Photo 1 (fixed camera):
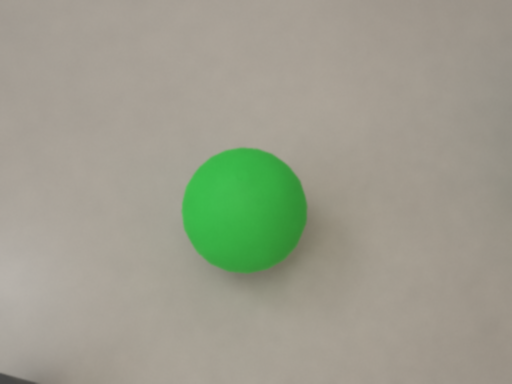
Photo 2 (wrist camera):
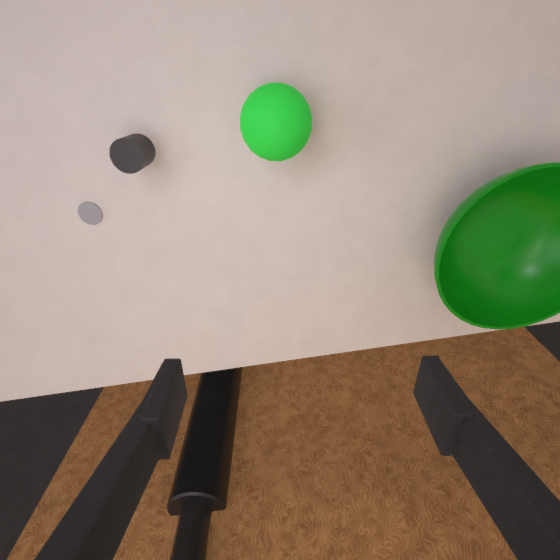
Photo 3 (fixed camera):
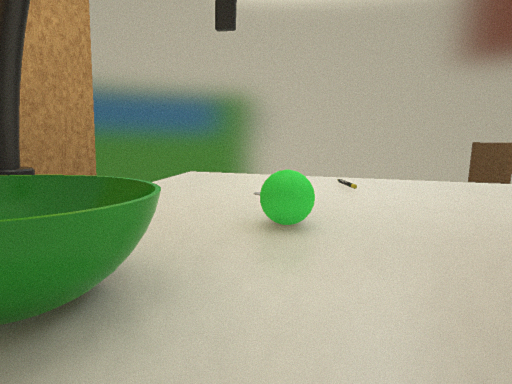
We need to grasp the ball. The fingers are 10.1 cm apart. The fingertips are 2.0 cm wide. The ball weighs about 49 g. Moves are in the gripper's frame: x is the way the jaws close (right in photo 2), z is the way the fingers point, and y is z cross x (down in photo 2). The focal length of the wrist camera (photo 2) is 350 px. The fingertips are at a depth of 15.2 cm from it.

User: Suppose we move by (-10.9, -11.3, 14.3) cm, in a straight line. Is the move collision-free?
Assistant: Yes.

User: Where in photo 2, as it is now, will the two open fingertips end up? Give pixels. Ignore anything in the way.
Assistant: (38, 82) and (198, 81)

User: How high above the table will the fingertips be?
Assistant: 5.6 cm
